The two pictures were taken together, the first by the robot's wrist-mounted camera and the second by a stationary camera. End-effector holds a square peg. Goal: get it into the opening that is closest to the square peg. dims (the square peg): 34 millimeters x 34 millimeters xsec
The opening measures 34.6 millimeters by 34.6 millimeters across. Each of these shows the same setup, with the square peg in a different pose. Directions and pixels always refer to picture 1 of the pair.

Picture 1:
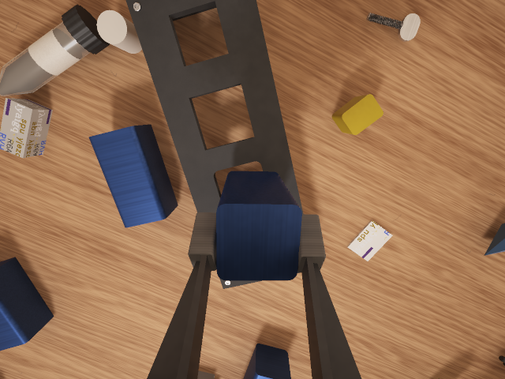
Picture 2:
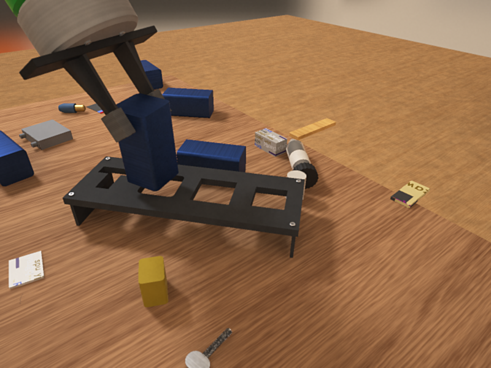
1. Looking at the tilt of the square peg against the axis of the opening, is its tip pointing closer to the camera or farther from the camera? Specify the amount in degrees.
2 degrees farther

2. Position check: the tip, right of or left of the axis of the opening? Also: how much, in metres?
0.0078 m right

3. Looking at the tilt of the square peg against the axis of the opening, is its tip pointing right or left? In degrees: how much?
3 degrees left

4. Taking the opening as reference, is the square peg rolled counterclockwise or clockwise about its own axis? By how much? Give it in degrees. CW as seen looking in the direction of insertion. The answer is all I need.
16 degrees clockwise

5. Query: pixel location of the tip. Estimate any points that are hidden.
(252, 196)

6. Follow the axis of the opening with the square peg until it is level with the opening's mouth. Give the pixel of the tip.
(253, 191)

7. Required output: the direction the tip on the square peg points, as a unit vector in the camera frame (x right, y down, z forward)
[-0.04, -0.25, 0.97]

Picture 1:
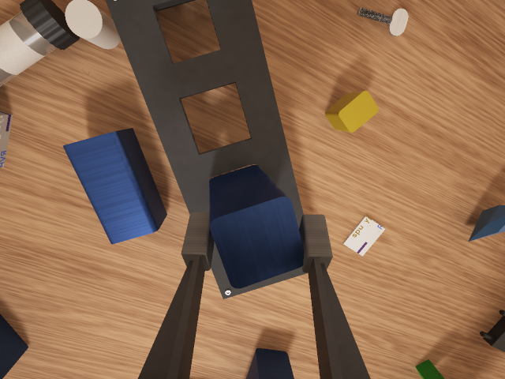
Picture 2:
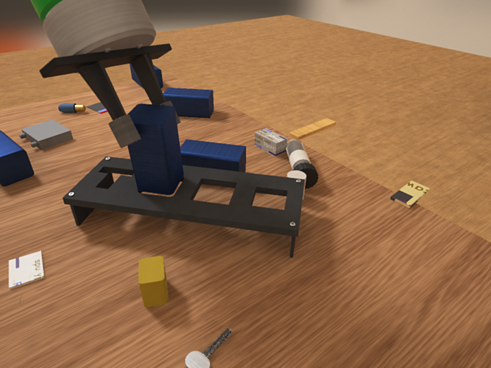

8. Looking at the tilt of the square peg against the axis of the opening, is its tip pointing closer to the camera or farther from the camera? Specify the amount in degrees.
0 degrees

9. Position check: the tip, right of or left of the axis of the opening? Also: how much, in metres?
0.0000 m

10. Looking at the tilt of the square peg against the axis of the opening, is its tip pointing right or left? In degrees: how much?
4 degrees left

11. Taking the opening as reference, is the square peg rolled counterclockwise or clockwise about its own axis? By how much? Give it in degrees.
0 degrees

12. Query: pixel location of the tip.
(240, 195)

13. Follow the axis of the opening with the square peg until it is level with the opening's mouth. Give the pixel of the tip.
(240, 194)

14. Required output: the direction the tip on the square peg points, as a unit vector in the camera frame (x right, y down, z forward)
[-0.17, -0.27, 0.95]

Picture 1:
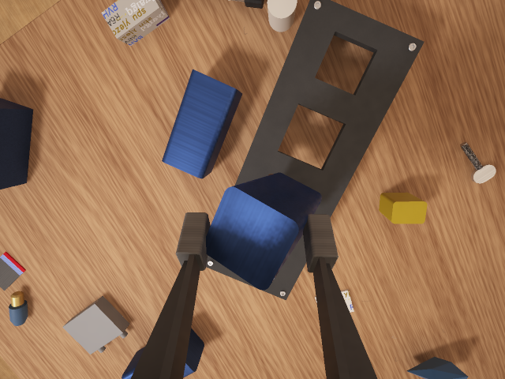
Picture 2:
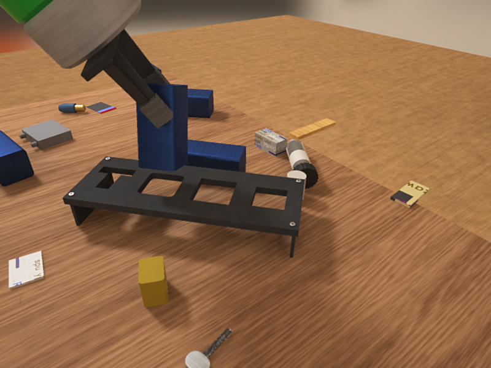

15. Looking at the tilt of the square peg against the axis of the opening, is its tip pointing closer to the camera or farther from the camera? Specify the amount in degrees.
7 degrees farther

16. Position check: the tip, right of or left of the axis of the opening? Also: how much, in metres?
0.0047 m right

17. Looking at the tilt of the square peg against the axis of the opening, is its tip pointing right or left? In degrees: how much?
16 degrees right

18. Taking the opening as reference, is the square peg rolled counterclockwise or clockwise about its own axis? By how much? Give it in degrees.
1 degree clockwise

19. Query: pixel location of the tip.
(288, 205)

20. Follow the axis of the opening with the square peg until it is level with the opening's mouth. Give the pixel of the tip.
(287, 195)

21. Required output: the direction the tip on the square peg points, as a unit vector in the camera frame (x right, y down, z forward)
[0.37, -0.14, 0.92]

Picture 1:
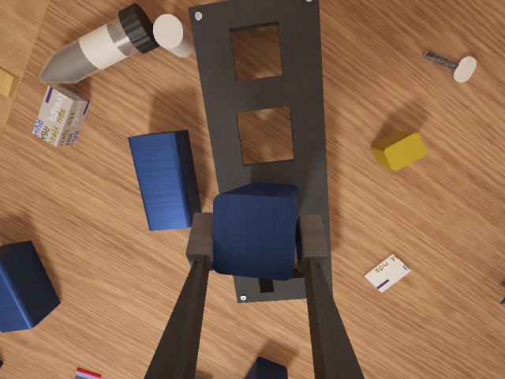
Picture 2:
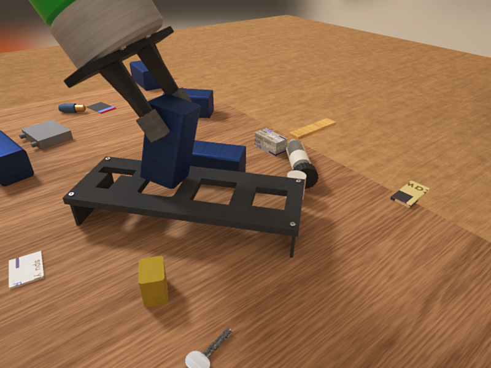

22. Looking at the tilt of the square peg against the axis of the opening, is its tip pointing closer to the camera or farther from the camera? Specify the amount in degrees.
11 degrees farther

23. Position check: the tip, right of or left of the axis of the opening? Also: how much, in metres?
0.0014 m left

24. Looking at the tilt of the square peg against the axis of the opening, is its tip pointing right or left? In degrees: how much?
6 degrees right

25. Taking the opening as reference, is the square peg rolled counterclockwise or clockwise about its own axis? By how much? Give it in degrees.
8 degrees clockwise

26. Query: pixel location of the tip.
(271, 209)

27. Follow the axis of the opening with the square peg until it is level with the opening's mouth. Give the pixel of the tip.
(271, 204)

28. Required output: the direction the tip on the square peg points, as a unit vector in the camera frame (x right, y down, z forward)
[0.18, -0.09, 0.98]
